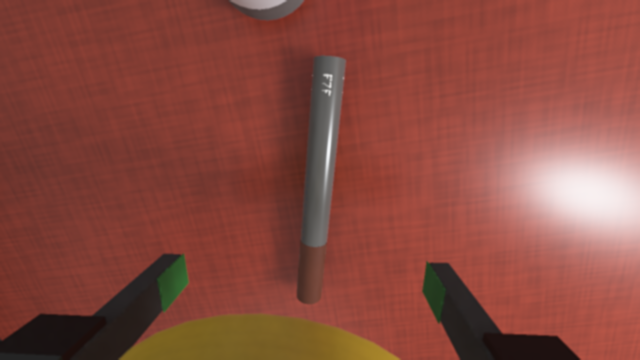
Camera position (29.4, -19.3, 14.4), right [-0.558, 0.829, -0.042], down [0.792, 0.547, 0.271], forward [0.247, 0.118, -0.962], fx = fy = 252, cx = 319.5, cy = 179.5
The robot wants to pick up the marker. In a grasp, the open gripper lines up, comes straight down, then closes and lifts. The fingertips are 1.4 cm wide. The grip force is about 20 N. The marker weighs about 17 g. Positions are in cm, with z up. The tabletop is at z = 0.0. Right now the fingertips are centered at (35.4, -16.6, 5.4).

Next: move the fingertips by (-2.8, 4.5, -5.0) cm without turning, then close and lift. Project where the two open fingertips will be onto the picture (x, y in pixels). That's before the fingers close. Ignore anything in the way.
(317, 223) and (484, 227)

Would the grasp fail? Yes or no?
Yes

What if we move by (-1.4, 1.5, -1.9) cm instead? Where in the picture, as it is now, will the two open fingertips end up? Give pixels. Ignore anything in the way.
(247, 240) and (453, 246)

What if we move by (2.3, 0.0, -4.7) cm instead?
(211, 249) and (371, 254)

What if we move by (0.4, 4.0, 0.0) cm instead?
(262, 318) and (490, 328)

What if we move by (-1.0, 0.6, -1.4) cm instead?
(224, 241) and (438, 247)
